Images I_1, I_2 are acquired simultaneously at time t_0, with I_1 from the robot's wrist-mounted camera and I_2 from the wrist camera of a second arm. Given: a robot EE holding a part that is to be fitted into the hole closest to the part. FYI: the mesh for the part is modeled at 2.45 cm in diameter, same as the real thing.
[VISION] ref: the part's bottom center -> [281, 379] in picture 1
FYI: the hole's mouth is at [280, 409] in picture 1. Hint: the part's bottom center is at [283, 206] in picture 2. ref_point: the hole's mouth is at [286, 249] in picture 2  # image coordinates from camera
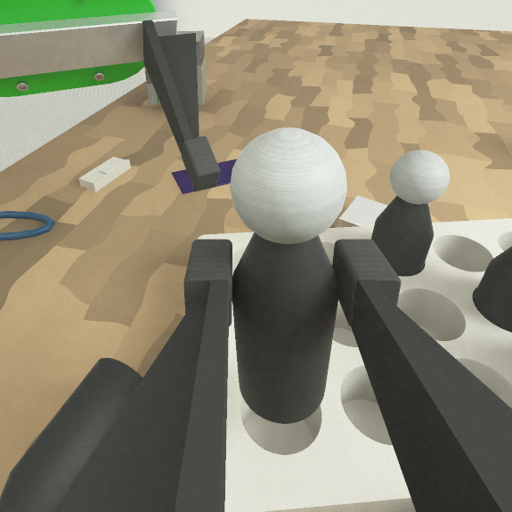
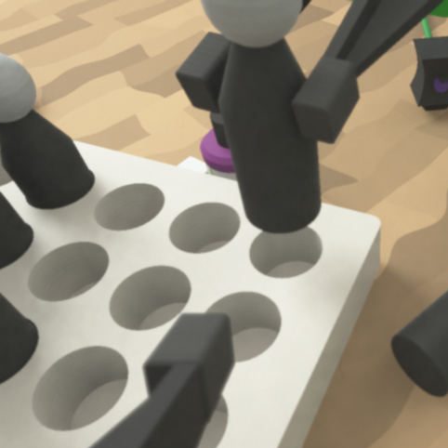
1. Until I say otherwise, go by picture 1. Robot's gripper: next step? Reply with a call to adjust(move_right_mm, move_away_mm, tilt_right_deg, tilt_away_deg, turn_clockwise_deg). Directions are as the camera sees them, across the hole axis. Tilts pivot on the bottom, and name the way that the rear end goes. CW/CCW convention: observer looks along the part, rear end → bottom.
adjust(0.7, 1.9, 2, 1, 0)

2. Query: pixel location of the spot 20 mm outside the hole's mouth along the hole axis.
[284, 373]

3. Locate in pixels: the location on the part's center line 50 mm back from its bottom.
[285, 247]

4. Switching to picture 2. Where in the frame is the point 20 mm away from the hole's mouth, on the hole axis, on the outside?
[277, 208]

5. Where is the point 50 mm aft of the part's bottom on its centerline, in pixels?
[261, 60]

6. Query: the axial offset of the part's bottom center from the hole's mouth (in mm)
20 mm

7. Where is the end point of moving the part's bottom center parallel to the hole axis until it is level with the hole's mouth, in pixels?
[291, 246]

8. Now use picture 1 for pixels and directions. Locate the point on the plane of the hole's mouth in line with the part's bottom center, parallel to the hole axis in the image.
[277, 415]

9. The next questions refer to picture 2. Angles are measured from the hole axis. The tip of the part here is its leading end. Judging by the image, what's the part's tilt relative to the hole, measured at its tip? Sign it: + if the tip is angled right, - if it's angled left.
-1.8°

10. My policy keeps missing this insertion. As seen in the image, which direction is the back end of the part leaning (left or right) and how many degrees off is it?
Right, 1.8 degrees
